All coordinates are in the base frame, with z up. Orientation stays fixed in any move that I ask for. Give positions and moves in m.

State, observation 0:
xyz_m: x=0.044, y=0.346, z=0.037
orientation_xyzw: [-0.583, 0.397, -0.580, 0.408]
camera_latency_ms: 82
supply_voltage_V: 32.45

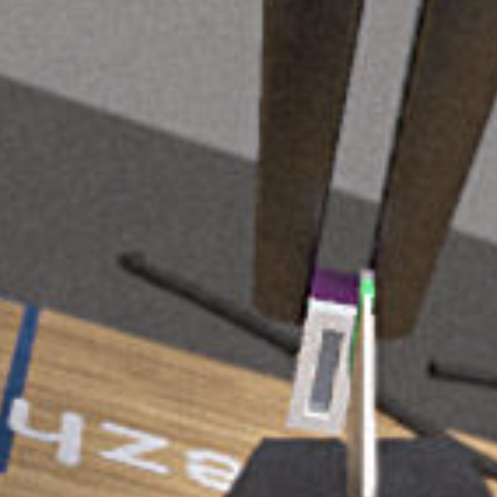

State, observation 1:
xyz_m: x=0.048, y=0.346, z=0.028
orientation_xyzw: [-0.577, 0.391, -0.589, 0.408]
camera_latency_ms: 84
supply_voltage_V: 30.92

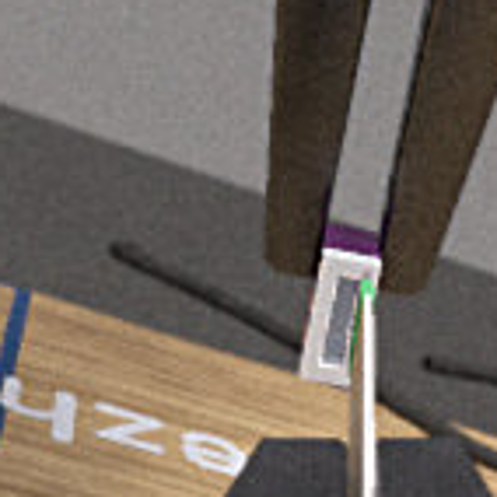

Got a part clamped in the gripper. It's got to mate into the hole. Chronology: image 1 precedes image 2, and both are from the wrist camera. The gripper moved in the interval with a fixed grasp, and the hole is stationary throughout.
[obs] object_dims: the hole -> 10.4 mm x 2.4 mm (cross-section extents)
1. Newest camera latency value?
84 ms
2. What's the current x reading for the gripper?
0.048
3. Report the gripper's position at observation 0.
x=0.044, y=0.346, z=0.037
